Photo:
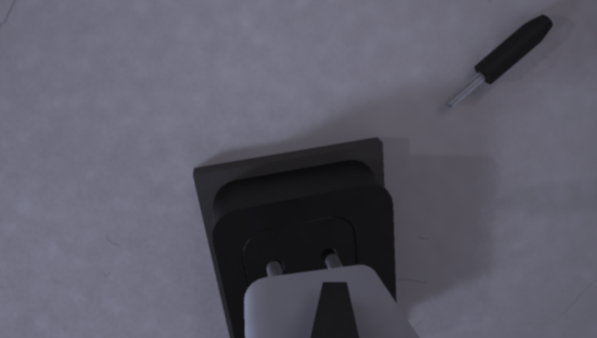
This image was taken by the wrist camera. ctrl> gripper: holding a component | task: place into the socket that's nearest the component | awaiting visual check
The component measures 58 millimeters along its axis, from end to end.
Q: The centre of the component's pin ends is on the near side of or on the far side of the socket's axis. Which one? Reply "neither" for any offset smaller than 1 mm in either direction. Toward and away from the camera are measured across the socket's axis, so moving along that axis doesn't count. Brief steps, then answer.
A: Tip at [303, 263], socket at [302, 261]
Gap along the axis ≈ 8.9 mm
Pushed straight in, it lands at [298, 247]
Its miss has a component of 14.6 px to the near side
Scale that way ≈ 2.38 px/mm
Offset = 14.6 / 2.38 = 6.1 mm
So: near side
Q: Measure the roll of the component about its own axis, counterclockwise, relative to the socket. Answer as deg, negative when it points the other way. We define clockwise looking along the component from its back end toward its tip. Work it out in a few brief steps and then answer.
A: Across its tip, its midline runs from [267, 267] to [337, 258]
Matched to the socket, that would run from [267, 270] to [337, 255]
So it's rolled about 5° clockwise
So: -5
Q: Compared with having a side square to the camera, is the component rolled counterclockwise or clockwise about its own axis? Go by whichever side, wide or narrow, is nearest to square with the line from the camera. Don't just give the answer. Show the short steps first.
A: Across its tip, its midline runs from [267, 267] to [337, 258]
Square to the camera, that would run from [268, 275] to [336, 250]
So it's rolled about 14° clockwise
So: clockwise
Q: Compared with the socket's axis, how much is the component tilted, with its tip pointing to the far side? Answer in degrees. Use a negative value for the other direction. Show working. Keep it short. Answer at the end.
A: If it were straight, the component would be seen about 37° from end-on
It's seen about 26° from end-on
Its back end leans 37 - 26 = 11° to the near side, so its tip points to the far side
So: +11
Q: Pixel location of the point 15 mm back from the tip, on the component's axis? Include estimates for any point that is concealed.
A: [310, 285]
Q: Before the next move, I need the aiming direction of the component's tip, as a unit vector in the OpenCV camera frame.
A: [-0.22, -0.17, 0.96]
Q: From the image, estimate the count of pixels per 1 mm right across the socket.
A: 2.9
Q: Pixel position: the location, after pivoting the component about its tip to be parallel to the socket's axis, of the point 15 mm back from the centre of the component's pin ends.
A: [311, 293]
